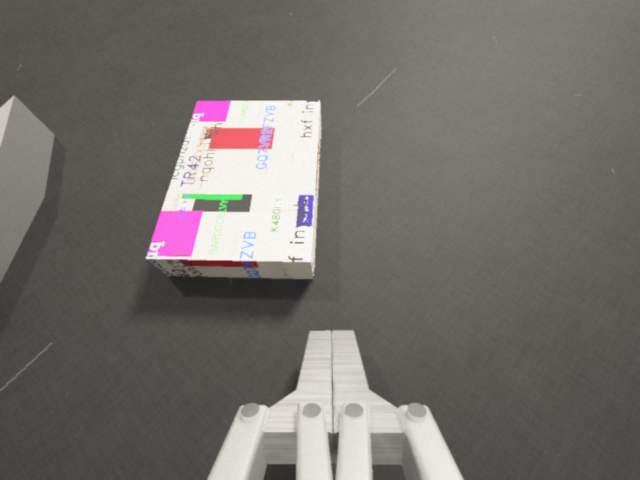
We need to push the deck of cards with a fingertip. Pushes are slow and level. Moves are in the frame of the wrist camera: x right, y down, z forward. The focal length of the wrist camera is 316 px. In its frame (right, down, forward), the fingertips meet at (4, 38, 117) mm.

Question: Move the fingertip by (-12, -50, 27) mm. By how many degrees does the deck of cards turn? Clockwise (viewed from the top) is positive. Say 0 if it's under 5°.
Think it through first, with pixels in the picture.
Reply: The push goes from (331, 342) to (303, 214).
In the picture, it goes mostly up.
The center of mass is at (249, 181).
The push's line passes right of the center of mass.
Pushing up, right of the center of mass, turns it counterclockwise.
Answer: -11

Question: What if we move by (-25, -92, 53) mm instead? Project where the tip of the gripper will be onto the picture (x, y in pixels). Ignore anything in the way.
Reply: (281, 139)

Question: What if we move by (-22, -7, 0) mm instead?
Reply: (272, 324)

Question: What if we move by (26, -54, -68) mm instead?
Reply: (517, 139)
